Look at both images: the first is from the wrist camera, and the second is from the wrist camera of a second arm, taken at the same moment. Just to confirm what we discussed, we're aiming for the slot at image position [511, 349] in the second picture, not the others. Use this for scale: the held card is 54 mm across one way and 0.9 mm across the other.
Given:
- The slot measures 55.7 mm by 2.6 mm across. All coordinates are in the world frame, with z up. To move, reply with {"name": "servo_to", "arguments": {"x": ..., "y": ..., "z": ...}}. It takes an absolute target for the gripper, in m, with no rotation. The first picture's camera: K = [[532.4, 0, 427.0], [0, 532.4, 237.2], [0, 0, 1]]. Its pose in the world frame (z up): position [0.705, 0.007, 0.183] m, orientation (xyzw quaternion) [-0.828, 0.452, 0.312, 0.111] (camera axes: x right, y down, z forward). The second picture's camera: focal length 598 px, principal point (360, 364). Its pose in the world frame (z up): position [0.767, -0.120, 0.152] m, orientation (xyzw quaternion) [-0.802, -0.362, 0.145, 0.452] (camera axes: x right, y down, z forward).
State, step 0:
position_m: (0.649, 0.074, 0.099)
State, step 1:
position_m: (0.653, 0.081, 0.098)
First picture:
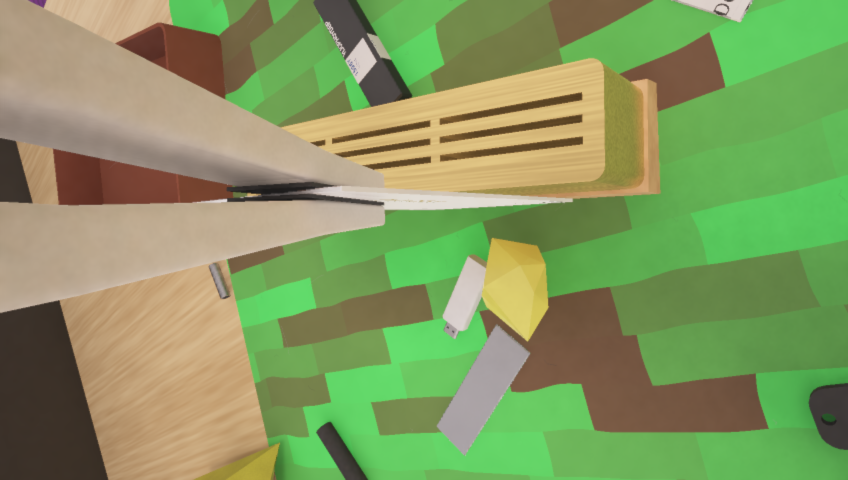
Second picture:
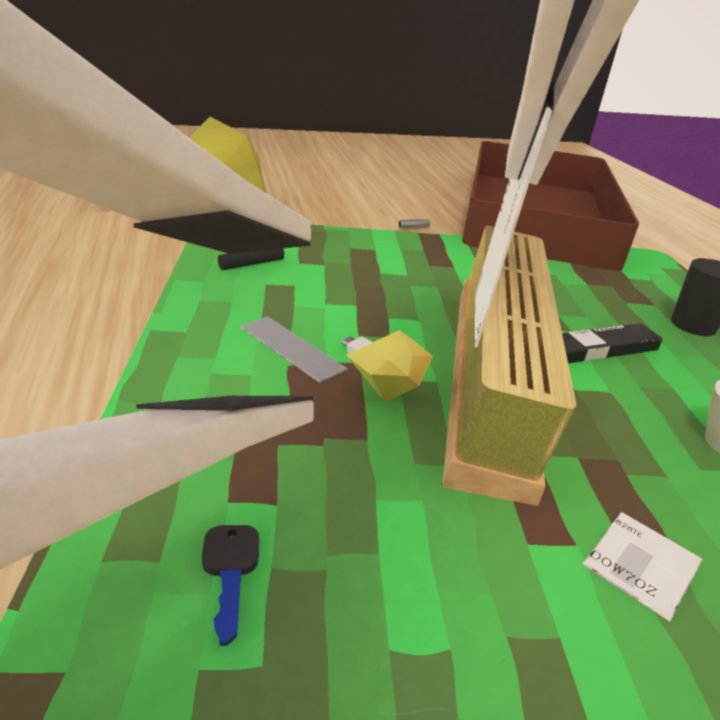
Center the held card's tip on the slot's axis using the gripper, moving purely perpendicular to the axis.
{"name": "servo_to", "arguments": {"x": 0.667, "y": 0.095, "z": 0.096}}

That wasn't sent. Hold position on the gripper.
{"name": "servo_to", "arguments": {"x": 0.653, "y": 0.081, "z": 0.098}}

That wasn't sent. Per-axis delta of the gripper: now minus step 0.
(0.004, 0.007, -0.001)
